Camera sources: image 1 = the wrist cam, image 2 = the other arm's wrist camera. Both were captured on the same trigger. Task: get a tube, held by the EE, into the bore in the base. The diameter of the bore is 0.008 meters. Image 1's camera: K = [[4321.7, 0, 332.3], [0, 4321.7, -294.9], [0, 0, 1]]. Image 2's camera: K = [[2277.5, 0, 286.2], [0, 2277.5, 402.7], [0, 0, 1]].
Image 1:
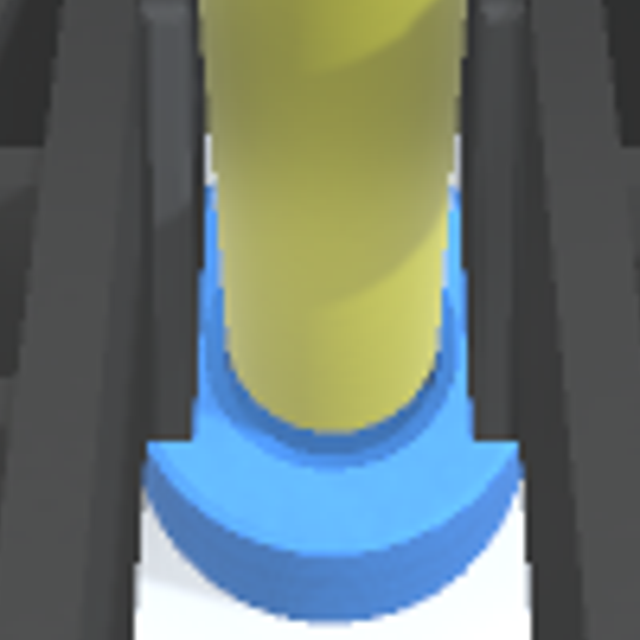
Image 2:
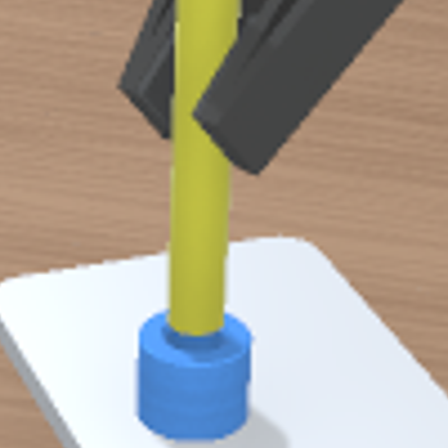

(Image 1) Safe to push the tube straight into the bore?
Yes. It's lined up and straight, so slide it straight in.
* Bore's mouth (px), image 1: (331, 343)
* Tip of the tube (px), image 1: (332, 327)
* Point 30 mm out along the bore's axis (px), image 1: (330, 78)
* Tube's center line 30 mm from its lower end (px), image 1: (332, 54)
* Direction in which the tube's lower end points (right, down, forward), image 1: [0.00, 0.40, 0.91]
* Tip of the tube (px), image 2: (195, 320)
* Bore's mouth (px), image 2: (195, 334)
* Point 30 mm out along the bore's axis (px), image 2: (203, 133)
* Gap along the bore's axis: 2.1 mm
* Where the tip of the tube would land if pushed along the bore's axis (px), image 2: (195, 334)
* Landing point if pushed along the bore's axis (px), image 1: (332, 343)

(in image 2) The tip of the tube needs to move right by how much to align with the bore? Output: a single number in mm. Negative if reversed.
0.1
